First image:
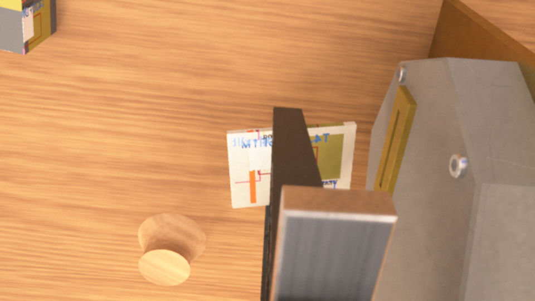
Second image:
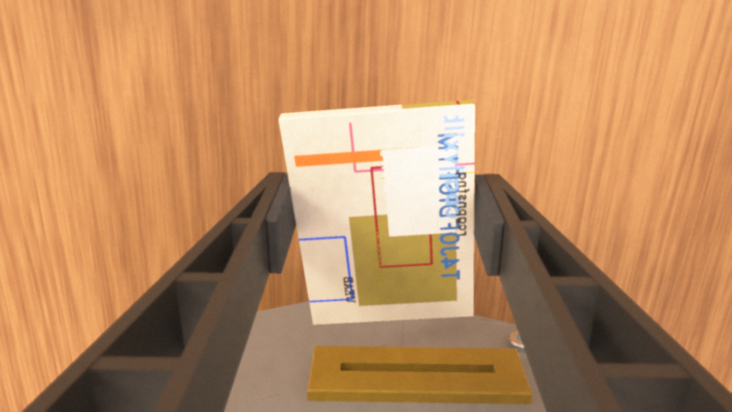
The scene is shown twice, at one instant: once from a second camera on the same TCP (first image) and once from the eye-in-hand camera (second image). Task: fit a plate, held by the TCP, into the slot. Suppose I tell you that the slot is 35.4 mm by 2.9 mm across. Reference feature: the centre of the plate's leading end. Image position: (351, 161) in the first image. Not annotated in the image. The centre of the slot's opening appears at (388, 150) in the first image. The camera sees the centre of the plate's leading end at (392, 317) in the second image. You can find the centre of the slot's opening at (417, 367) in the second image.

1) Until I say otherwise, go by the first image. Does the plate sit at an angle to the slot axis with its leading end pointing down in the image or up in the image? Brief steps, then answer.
Leading end at (351, 161)
30 mm back along its center line: (277, 167)
If it were straight, that would be at (277, 156)
The difference has a component of 10.5 px down in the image
At about 2.52 px/mm, that's 10.5 / 2.52 = 4.2 mm
Its back end leans asin(4.2 / 30) = 8° that way, so its leading end points up in the image
Answer: up
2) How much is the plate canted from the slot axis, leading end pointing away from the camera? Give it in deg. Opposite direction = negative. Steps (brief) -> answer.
If it were straight, the plate would be seen about 78° from end-on
It's seen about 74° from end-on
Its back end leans 78 - 74 = 4° toward the camera, so its leading end points away from the camera
Answer: 4
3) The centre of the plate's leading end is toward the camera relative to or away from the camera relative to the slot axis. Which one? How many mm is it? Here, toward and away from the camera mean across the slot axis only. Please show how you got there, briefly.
The first image: leading end at (351, 161), slot at (388, 150)
The second image: leading end at (392, 317), slot at (417, 367)
Let g be the gap along the axis, d the offset away from the first image's camera, and s the offset downward in the first image
s ≈ 5.1 mm
In the first image it looks 14.0 mm out along the axis: 0.96 g + 0.29 d = 14.0
In the second image it looks -5.9 mm across the axis (right is positive): -0.6 d - 0.8 s = -5.9
Solving: g = 13.7 mm, d = 3.0 mm
Answer: away, 3.0 mm
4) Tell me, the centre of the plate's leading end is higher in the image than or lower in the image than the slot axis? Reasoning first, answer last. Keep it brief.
Leading end at (351, 161), slot at (388, 150)
Gap along the axis ≈ 13.7 mm
Pushed straight in, it lands at (385, 163)
Its miss has a component of 12.9 px down in the image
Scale that way ≈ 2.52 px/mm
Offset = 12.9 / 2.52 = 5.1 mm
Answer: lower
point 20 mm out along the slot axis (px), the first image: (338, 147)
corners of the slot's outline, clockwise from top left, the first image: (398, 108), (400, 112), (380, 188), (379, 184)
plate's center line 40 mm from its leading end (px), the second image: (379, 153)
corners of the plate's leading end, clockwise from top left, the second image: (314, 317), (471, 308), (473, 316), (313, 325)
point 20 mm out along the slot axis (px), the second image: (420, 292)
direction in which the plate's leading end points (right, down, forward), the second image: [0.08, 0.86, 0.50]
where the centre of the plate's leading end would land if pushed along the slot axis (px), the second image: (391, 367)
